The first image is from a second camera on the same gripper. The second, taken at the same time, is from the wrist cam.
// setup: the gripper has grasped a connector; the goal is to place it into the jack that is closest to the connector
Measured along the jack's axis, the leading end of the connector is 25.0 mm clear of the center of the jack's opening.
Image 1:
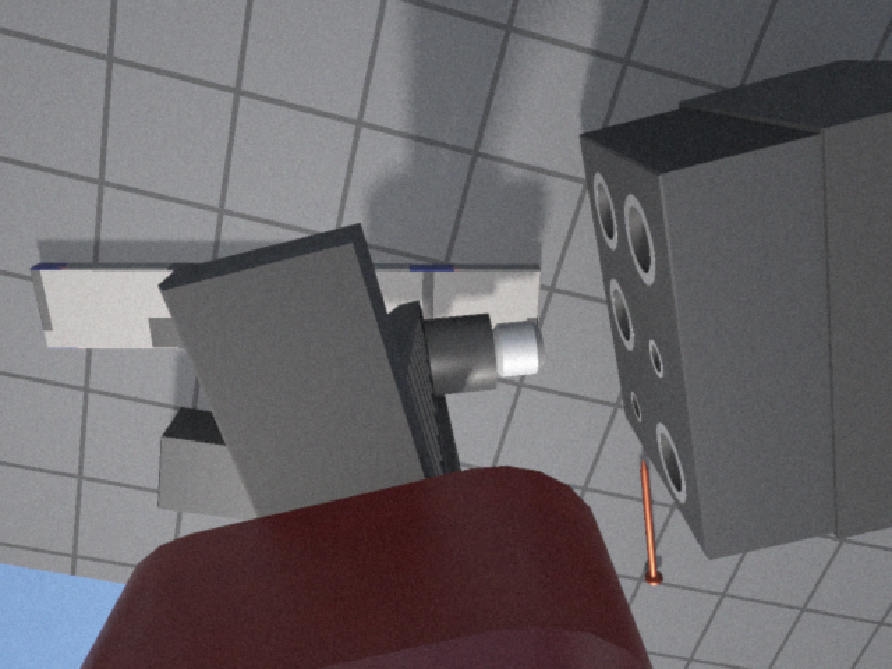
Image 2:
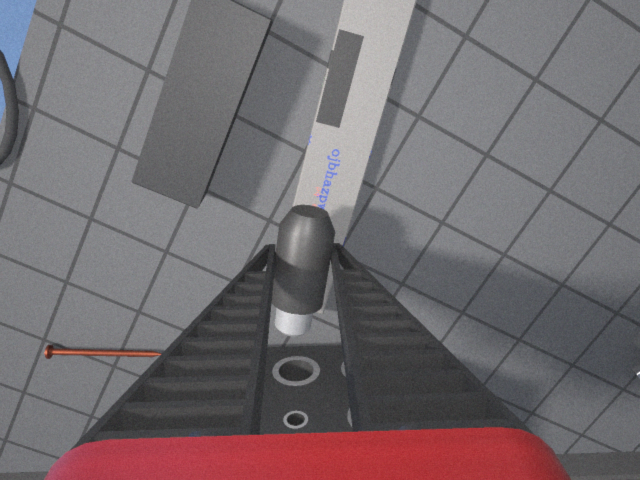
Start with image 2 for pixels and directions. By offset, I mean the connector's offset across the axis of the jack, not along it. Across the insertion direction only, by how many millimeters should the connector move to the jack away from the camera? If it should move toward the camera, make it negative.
+5.3 mm

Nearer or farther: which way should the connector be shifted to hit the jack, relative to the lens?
Farther

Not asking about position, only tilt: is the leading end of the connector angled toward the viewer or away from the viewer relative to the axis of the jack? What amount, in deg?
1° away

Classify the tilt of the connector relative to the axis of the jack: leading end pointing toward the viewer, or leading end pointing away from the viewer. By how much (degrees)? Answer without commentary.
1° away
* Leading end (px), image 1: (540, 345)
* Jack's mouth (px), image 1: (621, 314)
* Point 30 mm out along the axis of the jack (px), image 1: (520, 339)
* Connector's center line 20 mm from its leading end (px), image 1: (470, 353)
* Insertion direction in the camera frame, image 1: [0.97, -0.24, -0.06]
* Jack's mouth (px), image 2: (296, 370)
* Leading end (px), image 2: (292, 329)
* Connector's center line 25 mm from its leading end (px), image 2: (300, 276)
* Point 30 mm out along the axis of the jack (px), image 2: (294, 312)
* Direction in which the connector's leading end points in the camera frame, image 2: [-0.15, 0.91, 0.38]
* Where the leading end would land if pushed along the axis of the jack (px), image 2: (293, 378)
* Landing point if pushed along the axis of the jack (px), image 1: (627, 325)
